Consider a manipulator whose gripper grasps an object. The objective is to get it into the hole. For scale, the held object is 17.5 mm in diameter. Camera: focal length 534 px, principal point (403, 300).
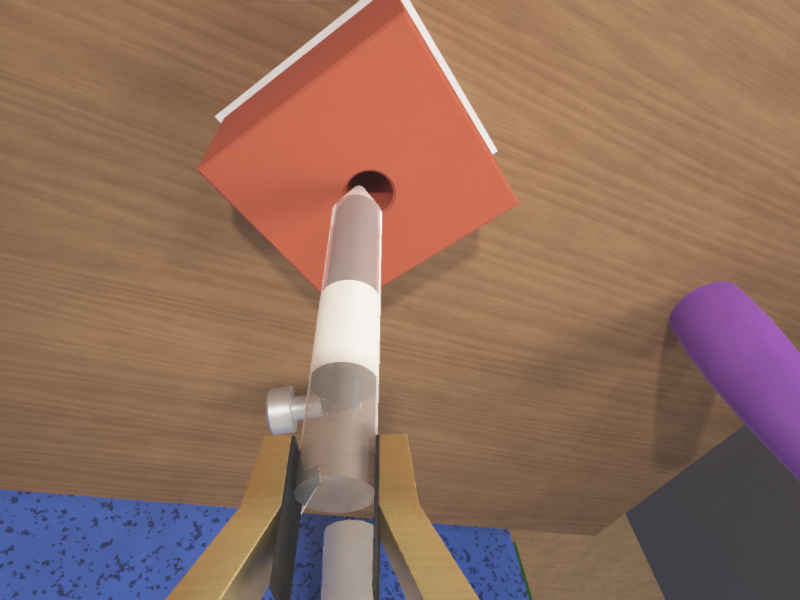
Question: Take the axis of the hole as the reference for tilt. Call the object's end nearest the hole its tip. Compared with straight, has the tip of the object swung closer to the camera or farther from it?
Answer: closer
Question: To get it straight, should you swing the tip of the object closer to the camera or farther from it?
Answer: farther
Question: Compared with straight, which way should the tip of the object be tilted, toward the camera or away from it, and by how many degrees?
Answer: Away from the camera, 7°
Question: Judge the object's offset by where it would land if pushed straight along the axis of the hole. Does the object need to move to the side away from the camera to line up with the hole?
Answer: Yes
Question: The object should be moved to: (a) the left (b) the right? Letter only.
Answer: b
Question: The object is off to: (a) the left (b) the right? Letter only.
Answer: a
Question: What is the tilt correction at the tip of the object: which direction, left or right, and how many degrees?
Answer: Left, 4°
